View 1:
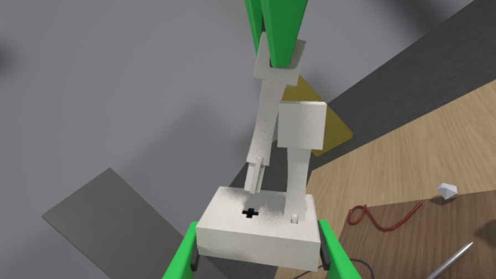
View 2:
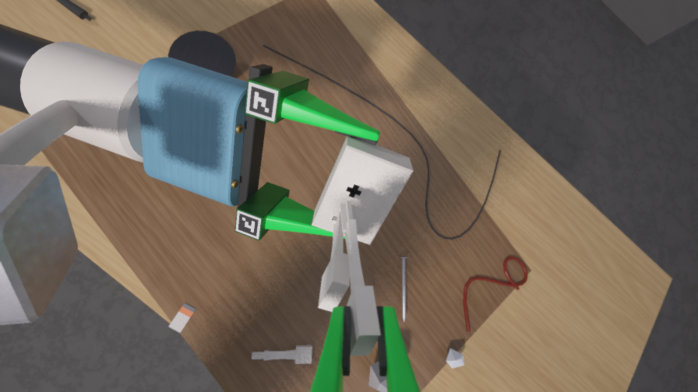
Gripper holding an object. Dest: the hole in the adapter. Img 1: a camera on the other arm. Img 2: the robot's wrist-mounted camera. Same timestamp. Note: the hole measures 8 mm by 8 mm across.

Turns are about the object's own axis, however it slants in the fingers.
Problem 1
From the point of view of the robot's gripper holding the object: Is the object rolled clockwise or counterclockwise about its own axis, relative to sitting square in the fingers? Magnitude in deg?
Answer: Clockwise, 12 degrees

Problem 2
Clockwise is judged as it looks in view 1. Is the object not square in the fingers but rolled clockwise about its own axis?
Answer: Yes
